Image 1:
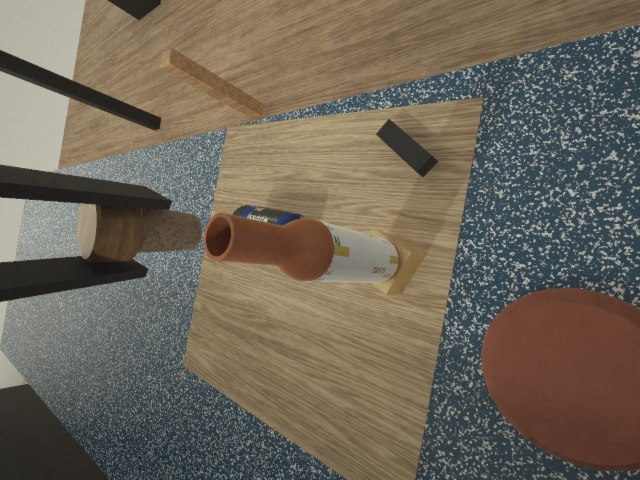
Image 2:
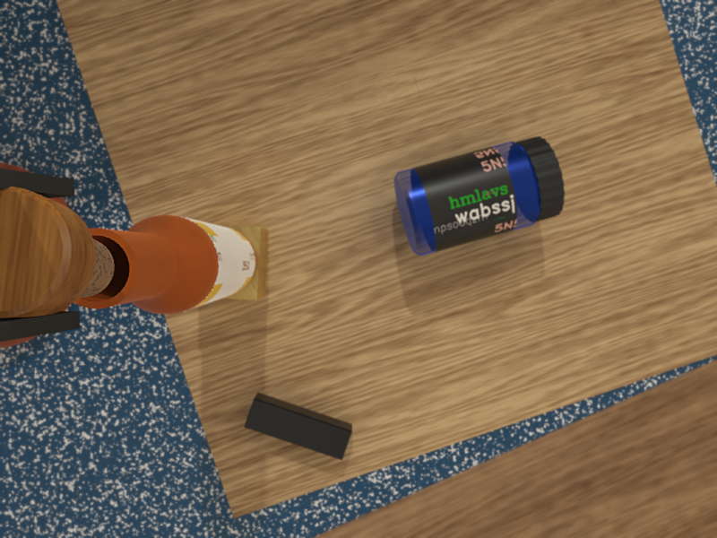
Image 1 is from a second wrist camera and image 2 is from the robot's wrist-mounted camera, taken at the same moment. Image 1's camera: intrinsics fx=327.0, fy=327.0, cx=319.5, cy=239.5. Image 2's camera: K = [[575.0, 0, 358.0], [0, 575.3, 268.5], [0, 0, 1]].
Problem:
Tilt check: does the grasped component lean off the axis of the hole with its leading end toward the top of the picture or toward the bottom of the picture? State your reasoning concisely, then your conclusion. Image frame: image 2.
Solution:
Leading end at [84, 267]
30 mm back along its center line: [12, 253]
If it were straight, that would be at [5, 271]
The difference has a component of 18.0 px toward the top of the picture
At about 5.83 px/mm, that's 18.0 / 5.83 = 3.1 mm
Its back end leans asin(3.1 / 30) = 6° that way, so its leading end points toward the bottom of the picture
=> Down
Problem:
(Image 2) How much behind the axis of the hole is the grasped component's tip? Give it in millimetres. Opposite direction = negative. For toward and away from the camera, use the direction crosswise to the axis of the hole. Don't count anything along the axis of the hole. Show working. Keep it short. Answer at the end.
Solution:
Image 2: leading end at [84, 267], hole at [96, 268]
Image 1: leading end at [192, 232], hole at [218, 236]
Let g be the gap along the axis, d the offset away from image 2's camera, and s the offset downward in image 2
s ≈ -0.3 mm
In image 2 it looks 2.4 mm out along the axis: 0.39 g + 0.92 d = 2.4
In image 1 it looks 9.3 mm out along the axis: 0.81 g - 0.56 d - 0.18 s = 9.3
Solving: g = 10.2 mm, d = -1.7 mm
=> -1.7
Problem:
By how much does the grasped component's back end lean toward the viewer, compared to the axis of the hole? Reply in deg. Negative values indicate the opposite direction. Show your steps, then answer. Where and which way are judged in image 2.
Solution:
Leading end at [84, 267]
30 mm back along its center line: [12, 253]
If it were straight, that would be at [5, 271]
The difference has a component of 7.4 px toward the viewer
At about 5.91 px/mm, that's 7.4 / 5.91 = 1.3 mm
Its back end leans asin(1.3 / 30) = 2° that way, so its leading end points away from the viewer
=> 2
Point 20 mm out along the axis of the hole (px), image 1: [170, 229]
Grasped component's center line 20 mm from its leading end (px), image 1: [135, 228]
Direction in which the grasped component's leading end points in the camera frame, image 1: [0.66, 0.04, 0.75]
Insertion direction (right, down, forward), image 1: [0.59, 0.12, 0.80]
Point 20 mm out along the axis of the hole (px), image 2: [54, 270]
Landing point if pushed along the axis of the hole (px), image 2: [103, 266]
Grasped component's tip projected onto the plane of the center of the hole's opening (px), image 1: [215, 235]
